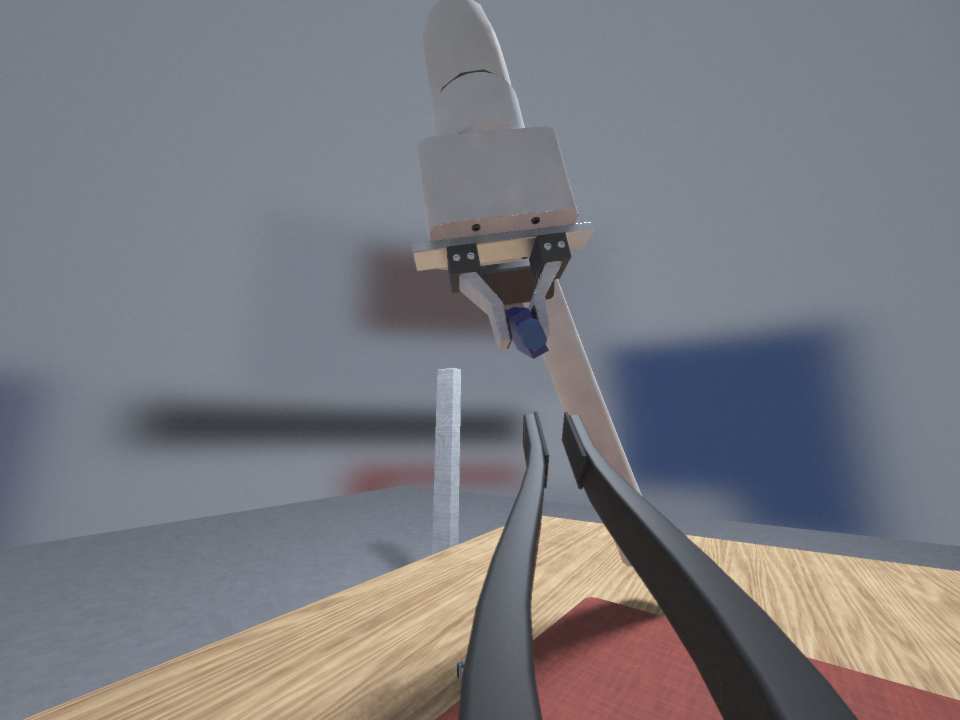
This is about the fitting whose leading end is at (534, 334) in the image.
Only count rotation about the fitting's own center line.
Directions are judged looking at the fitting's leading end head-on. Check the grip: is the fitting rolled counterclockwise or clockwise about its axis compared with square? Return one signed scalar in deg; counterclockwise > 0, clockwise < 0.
20
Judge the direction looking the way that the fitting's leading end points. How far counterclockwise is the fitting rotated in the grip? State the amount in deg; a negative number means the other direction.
-20
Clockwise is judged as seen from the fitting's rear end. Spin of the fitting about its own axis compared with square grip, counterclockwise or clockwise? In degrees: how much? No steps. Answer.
20° clockwise
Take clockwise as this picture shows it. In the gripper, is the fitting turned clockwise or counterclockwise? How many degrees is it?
20° counterclockwise
